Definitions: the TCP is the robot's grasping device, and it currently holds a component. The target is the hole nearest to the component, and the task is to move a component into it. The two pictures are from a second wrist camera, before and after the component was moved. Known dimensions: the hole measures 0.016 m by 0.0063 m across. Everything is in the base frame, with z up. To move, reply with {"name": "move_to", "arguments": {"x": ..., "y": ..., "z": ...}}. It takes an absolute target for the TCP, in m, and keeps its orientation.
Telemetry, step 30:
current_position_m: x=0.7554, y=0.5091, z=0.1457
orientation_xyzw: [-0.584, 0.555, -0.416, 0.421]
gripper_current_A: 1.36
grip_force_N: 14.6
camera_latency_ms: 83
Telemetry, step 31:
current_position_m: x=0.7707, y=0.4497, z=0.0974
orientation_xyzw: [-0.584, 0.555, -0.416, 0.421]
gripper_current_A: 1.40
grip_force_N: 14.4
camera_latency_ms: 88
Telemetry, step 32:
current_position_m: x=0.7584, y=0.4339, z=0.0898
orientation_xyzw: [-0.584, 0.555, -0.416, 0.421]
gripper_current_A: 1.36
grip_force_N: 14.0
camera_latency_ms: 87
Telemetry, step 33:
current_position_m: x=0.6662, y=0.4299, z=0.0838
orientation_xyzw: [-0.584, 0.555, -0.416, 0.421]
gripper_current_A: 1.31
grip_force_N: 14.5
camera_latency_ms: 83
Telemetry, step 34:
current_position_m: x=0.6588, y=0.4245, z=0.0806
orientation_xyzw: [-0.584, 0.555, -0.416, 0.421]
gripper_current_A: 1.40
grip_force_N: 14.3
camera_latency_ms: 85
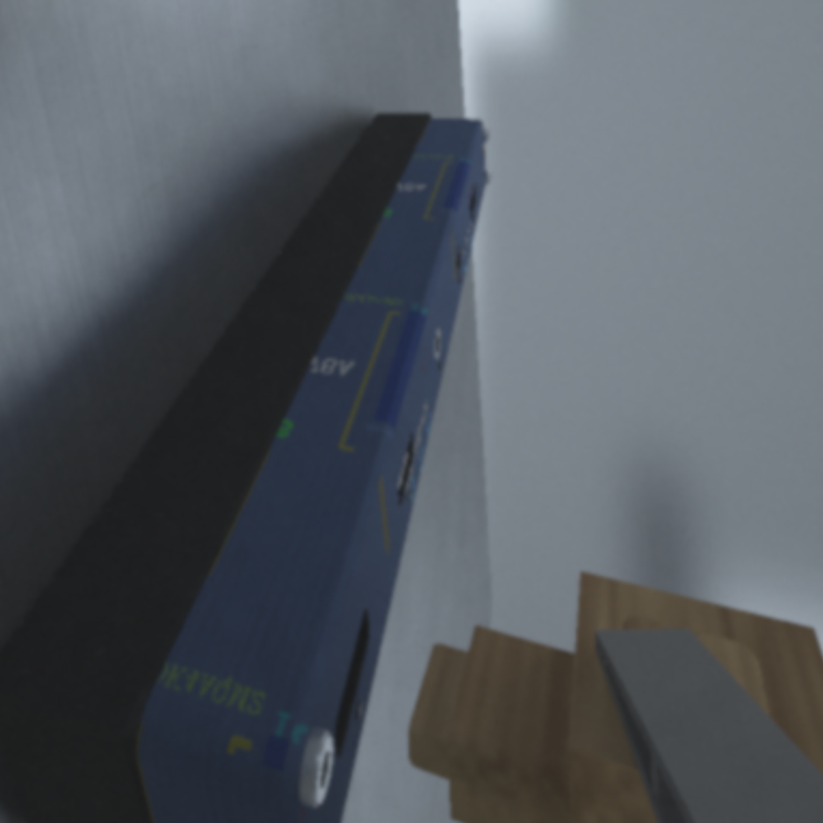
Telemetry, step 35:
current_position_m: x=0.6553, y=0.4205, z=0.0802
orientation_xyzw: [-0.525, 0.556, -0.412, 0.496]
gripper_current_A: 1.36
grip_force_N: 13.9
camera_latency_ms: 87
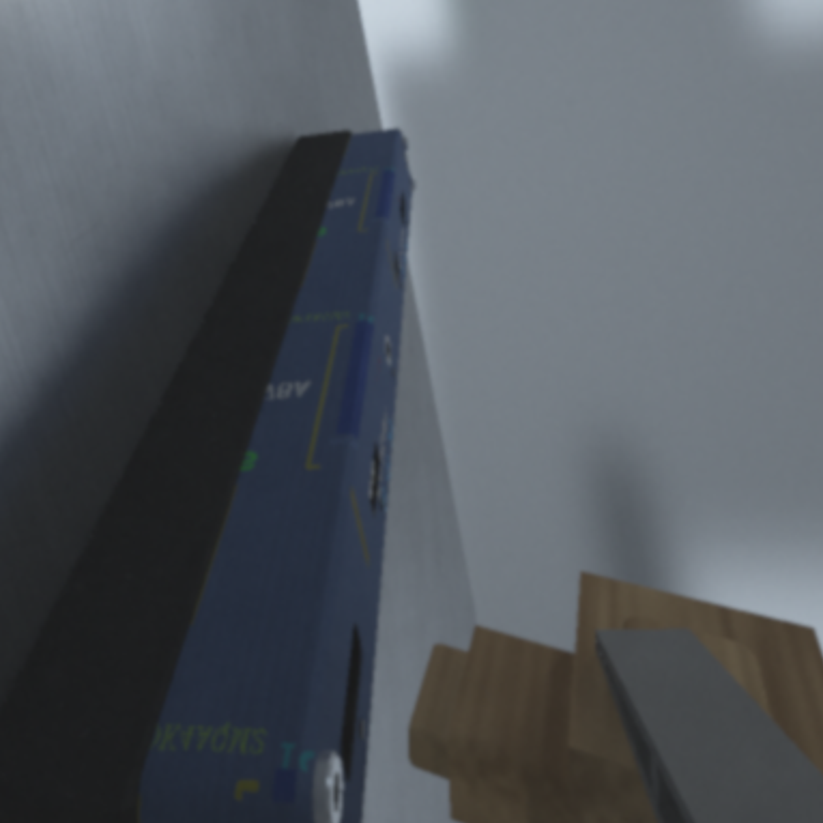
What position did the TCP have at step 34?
x=0.6588, y=0.4245, z=0.0806
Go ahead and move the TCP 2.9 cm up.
{"name": "move_to", "arguments": {"x": 0.6553, "y": 0.4205, "z": 0.1092}}
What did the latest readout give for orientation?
[-0.525, 0.556, -0.412, 0.496]
